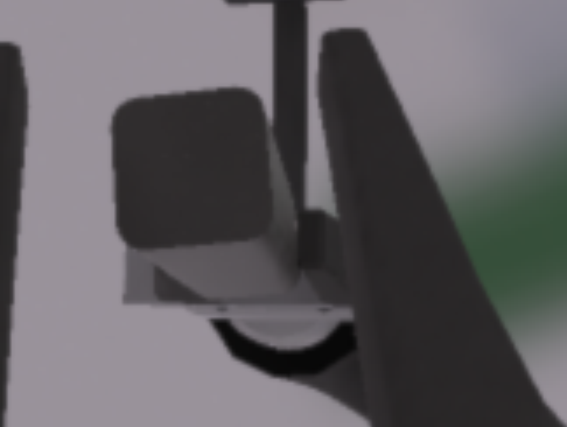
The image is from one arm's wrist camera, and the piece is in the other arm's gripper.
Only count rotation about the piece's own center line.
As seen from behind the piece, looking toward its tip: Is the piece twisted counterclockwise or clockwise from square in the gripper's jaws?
Clockwise
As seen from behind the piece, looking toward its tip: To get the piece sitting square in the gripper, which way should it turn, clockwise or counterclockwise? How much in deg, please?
Counterclockwise, 6.0°
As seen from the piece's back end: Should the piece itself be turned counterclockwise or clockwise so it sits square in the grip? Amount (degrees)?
Counterclockwise, 6.0°
